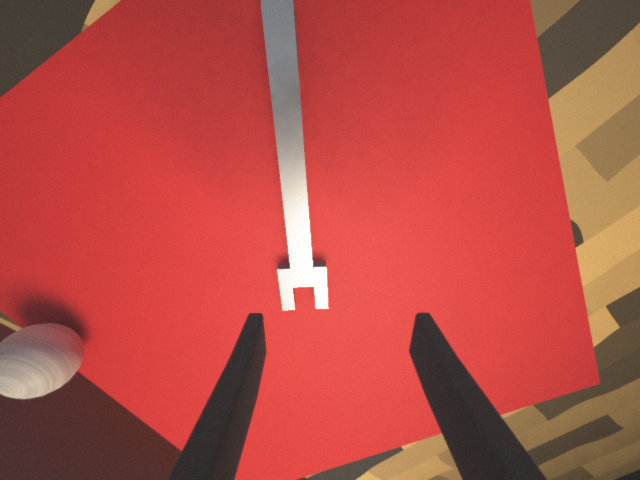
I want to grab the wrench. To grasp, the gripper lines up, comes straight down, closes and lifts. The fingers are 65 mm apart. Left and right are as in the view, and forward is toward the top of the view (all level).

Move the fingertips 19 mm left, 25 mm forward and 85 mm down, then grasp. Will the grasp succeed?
Yes

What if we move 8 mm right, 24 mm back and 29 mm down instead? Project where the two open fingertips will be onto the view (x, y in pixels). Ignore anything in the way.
(291, 329) and (405, 328)

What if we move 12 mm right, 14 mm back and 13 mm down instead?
(295, 337) and (424, 336)
